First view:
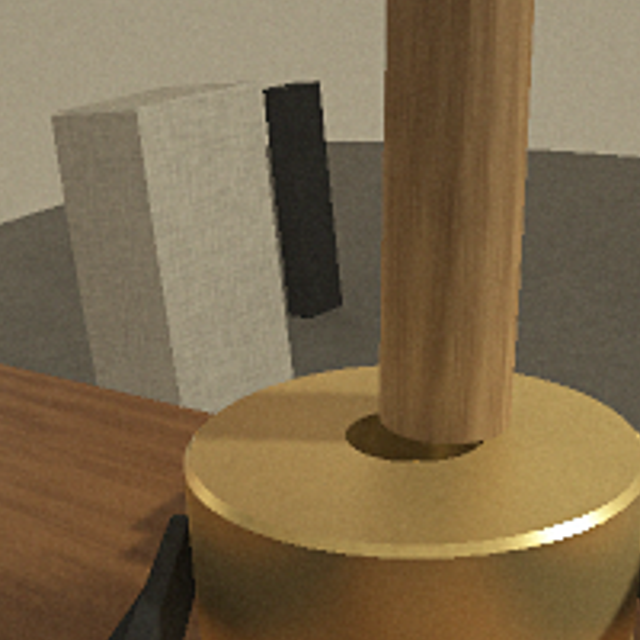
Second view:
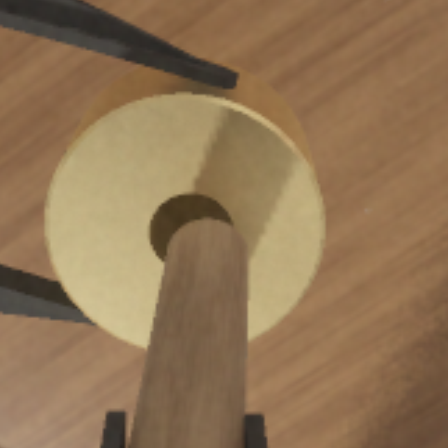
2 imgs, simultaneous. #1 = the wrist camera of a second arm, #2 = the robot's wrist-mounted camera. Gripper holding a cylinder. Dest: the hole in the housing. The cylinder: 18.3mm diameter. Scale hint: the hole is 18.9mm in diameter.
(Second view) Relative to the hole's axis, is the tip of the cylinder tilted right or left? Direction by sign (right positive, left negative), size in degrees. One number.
1
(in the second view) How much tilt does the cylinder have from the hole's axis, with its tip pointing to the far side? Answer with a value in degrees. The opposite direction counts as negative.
-1
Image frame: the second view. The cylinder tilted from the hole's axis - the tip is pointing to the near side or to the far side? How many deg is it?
Near side, 1°
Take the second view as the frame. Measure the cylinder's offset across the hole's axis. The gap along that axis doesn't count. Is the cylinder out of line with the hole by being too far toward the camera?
No
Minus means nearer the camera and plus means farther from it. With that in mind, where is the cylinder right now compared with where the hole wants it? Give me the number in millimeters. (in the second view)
+5.2 mm
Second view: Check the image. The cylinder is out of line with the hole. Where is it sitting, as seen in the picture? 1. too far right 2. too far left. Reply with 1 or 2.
1
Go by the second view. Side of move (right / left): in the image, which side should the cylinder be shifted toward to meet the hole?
Left
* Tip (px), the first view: (445, 416)
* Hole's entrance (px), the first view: (415, 433)
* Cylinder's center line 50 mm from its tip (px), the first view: (458, 50)
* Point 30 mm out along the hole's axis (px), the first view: (415, 213)
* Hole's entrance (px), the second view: (191, 233)
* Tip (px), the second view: (207, 256)
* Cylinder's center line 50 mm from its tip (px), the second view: (195, 370)
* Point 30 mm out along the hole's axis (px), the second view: (186, 290)
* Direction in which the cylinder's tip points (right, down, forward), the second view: [0.08, -0.55, 0.83]
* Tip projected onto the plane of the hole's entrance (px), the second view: (208, 256)
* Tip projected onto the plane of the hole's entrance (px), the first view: (445, 419)
